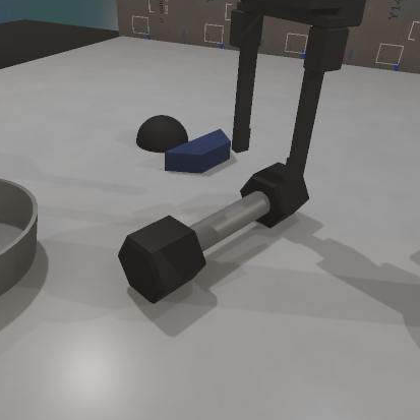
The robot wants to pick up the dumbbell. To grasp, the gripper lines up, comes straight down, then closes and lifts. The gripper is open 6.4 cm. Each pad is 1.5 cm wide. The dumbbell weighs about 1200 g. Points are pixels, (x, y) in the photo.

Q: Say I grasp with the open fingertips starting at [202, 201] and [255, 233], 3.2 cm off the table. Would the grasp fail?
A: Yes
